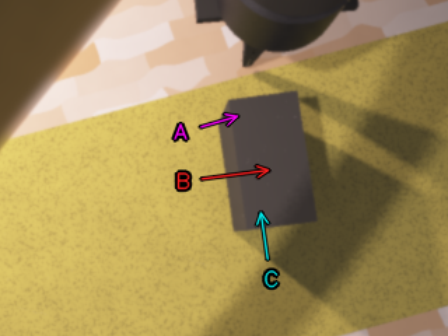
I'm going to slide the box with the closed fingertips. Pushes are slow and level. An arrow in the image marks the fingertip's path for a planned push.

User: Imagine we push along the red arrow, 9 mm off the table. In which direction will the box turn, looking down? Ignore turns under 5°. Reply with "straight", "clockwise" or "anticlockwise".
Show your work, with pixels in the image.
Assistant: The push goes from (201, 179) to (268, 170).
In the image, it goes mostly right.
The center of mass is at (262, 167). Projected to the push's height, it's at (256, 171).
The push's line passes through the center of mass.
Pushing right, through the center of mass, slides it with almost no turn.
Answer: straight
